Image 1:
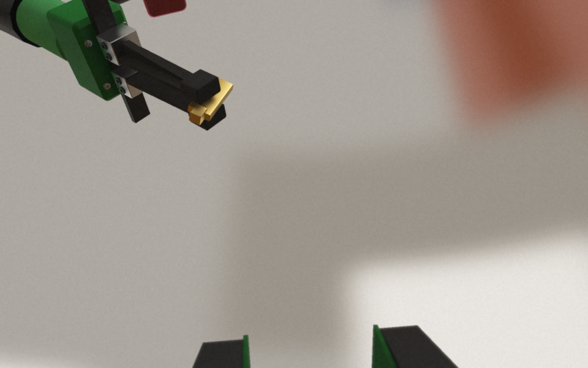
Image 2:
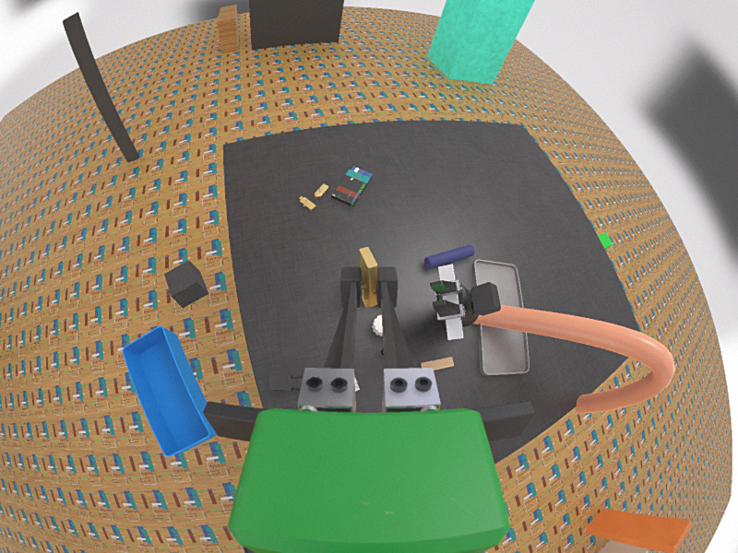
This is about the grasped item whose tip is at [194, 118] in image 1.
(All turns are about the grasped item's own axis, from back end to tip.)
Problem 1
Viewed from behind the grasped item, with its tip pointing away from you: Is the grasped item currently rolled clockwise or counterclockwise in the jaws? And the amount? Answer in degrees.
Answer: Counterclockwise, 20°

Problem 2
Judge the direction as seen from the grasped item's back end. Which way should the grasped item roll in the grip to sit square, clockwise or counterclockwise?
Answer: Clockwise

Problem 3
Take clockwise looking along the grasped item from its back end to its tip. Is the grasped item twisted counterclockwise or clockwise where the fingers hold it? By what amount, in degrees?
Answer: Counterclockwise, 20°
